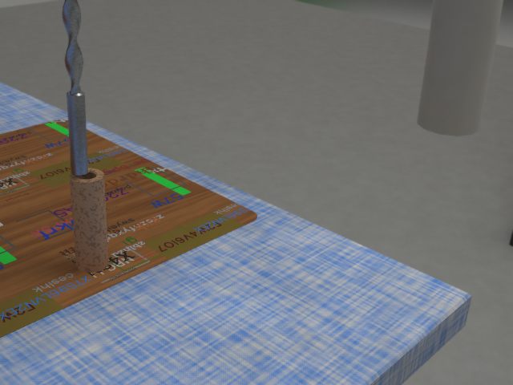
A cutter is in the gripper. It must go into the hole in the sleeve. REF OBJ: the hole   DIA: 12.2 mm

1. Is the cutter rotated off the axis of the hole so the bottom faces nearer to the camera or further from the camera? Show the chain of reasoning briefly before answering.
Bottom at (79, 173)
50 mm back along its center line: (75, 100)
If it were straight, that would be at (74, 101)
The difference has a component of 0.9 px further from the camera
At about 0.52 px/mm, that's 0.9 / 0.52 = 1.7 mm
Its top leans asin(1.7 / 50) = 2° that way, so its bottom points nearer to the camera
Answer: nearer
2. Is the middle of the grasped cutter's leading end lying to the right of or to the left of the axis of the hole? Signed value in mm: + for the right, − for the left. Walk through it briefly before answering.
Bottom at (79, 173), hole at (86, 174)
Gap along the axis ≈ 1.9 mm
Pushed straight in, it lands at (79, 176)
Its miss has a component of 6.8 px to the left
Scale that way ≈ 1.56 px/mm
Offset = 6.8 / 1.56 = 4.4 mm
Answer: -4.4
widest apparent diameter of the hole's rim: 19 px
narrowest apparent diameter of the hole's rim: 8 px
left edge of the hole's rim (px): (77, 175)
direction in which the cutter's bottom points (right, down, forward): [-0.06, 0.91, 0.41]
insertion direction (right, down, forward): [-0.05, 0.90, 0.44]
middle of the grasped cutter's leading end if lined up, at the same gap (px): (86, 172)
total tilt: 2°
